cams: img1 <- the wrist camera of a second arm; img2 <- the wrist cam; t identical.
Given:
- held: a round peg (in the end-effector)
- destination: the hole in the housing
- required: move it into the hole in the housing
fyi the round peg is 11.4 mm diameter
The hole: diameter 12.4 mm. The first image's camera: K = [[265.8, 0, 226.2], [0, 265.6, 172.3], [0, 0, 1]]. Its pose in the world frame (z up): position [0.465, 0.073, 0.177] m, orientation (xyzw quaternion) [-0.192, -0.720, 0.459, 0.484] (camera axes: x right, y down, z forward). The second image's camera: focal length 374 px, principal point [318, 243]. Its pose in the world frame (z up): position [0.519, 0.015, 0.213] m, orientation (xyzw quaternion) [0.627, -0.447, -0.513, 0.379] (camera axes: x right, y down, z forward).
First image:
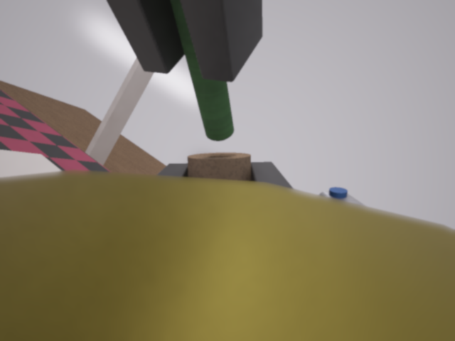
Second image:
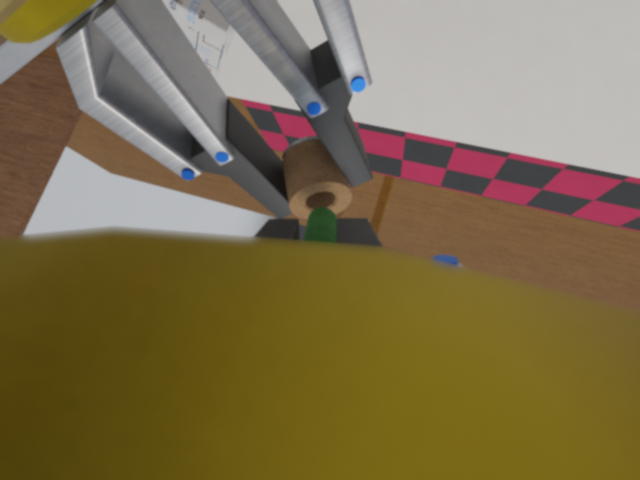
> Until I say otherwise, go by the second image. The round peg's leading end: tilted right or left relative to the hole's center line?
right
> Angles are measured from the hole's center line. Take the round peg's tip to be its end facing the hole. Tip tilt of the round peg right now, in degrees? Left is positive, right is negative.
-6°
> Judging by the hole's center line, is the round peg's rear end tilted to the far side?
no
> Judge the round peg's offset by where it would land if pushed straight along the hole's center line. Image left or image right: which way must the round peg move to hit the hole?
Image right
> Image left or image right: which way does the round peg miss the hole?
Image left
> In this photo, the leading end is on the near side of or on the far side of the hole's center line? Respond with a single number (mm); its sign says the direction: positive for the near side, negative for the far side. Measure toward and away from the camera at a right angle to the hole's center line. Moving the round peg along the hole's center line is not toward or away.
1
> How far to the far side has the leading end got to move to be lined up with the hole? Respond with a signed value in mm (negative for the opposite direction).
1
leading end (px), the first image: [220, 132]
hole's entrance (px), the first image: [219, 155]
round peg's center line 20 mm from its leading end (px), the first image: [210, 88]
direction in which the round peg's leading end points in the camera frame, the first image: [0.14, 0.64, 0.75]
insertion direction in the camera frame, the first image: [0.02, 0.99, 0.17]
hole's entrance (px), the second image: [321, 202]
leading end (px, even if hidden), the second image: [322, 220]
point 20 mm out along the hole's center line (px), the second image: [330, 245]
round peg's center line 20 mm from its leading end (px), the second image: [320, 240]
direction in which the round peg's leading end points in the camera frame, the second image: [0.04, -0.40, 0.92]
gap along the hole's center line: 9 mm
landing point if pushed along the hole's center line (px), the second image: [318, 201]
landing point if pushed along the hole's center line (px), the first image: [220, 155]
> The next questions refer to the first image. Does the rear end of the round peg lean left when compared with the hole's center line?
yes
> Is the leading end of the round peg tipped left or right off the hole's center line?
right
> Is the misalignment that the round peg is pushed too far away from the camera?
No
